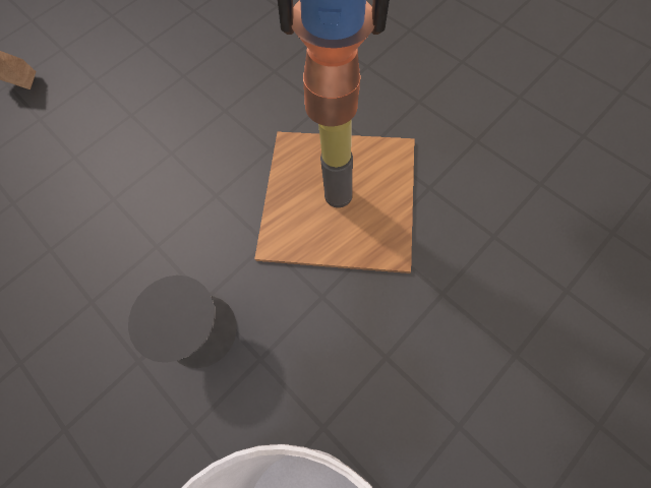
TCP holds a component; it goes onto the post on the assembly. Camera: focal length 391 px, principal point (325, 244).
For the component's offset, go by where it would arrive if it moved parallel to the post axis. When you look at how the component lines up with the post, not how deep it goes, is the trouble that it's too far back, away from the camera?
No
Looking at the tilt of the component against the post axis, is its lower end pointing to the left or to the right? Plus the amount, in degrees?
3.2 deg left
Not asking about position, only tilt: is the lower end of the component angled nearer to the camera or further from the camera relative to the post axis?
nearer
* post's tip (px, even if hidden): (334, 115)
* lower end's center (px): (331, 106)
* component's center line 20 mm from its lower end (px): (332, 64)
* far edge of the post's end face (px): (334, 105)
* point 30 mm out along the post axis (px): (331, 55)
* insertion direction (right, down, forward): [0.05, 0.37, 0.93]
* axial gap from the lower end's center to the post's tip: 6 mm
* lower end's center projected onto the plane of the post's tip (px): (331, 117)
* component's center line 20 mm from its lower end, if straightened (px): (328, 66)
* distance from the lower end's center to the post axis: 1 mm
